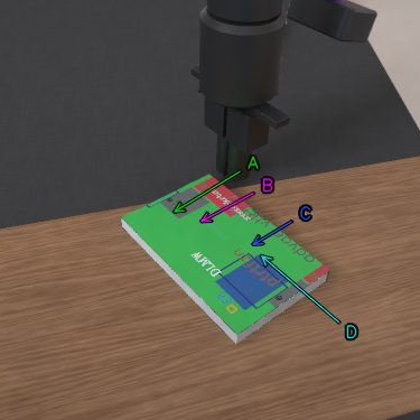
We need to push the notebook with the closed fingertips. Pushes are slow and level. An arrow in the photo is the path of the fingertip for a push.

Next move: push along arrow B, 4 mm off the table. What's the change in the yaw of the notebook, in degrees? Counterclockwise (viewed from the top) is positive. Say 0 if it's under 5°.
23
